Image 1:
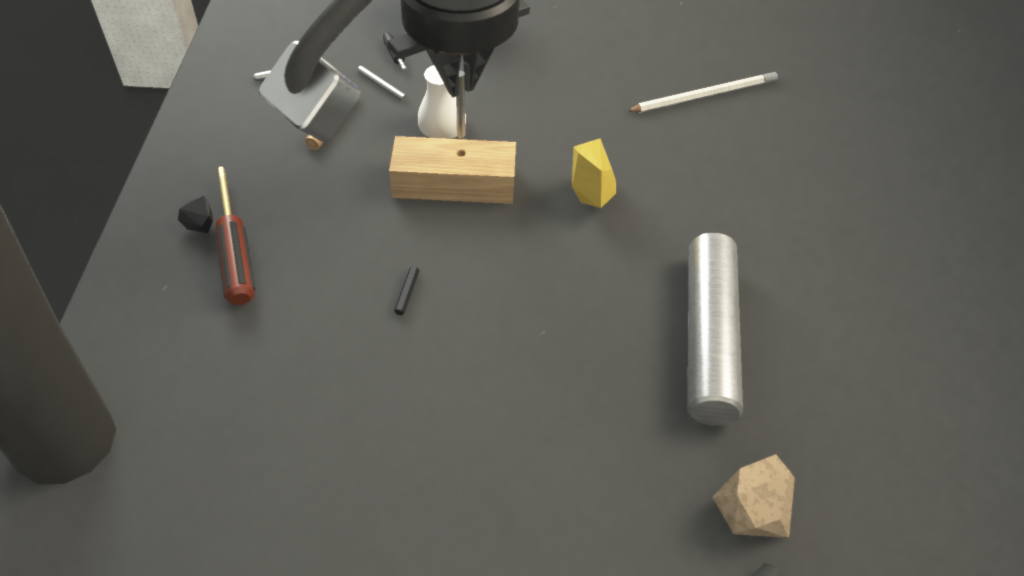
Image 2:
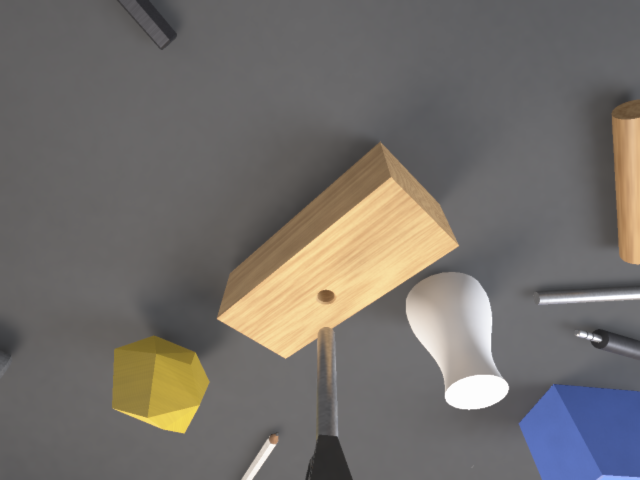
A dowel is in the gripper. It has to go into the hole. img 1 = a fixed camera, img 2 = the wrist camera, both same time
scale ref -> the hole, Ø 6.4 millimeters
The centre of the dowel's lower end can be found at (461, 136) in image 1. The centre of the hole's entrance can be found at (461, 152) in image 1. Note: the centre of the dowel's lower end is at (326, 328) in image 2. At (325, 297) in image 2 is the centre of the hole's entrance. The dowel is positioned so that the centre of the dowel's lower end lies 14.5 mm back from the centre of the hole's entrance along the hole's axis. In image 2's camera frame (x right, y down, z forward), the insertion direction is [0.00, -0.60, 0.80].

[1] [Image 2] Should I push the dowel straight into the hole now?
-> Yes. It's lined up and straight, so guide it straight in.
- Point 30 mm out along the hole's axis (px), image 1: (460, 119)
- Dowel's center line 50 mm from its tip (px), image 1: (460, 77)
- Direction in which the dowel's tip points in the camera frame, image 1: [-0.03, 0.63, 0.78]
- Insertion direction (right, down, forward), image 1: [-0.03, 0.63, 0.78]
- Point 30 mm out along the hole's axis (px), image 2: (326, 369)
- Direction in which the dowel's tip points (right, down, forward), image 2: [0.00, -0.60, 0.80]
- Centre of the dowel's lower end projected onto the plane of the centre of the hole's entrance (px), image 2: (325, 297)
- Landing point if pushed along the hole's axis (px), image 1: (461, 152)
